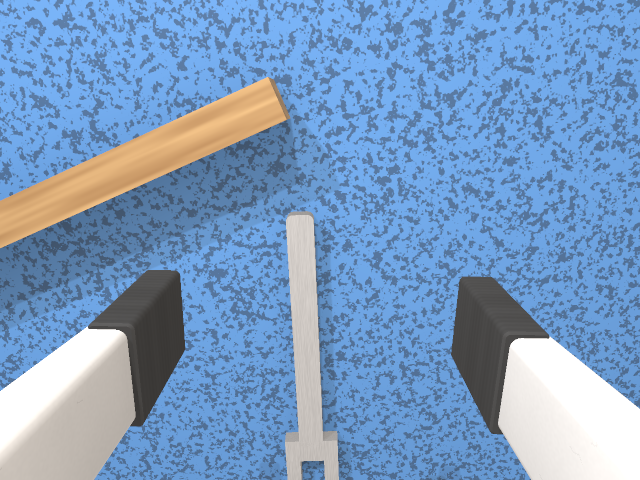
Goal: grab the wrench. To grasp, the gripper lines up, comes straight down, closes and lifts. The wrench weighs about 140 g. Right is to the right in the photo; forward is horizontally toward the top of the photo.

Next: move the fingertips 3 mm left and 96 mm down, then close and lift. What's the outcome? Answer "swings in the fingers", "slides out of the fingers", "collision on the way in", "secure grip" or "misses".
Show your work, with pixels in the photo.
Open fingertips: (233, 226) and (393, 230)
Their height above the table: 4 mm
Way in: clear.
The fingers overlap it by 4 mm from their tips.
Width at the pads: 13 mm
Once gripped, the pads press on it head-on.
Weight: about 140 g
Center of mass: (308, 371), 78 mm horizontally from the middle of where it's gripped
The pads can hold that.
Answer: secure grip

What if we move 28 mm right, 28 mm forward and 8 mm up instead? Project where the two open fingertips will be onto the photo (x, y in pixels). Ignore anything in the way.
(278, 225) and (586, 231)

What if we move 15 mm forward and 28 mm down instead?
(203, 234) and (435, 239)

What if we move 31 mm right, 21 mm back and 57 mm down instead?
(302, 298) and (488, 302)

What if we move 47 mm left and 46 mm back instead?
(45, 445) and (292, 450)

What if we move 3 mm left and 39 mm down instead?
(205, 265) and (415, 270)

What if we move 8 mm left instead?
(154, 312) and (425, 317)

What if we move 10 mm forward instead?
(180, 280) and (457, 286)

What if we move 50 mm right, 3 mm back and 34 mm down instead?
(352, 278) and (568, 283)
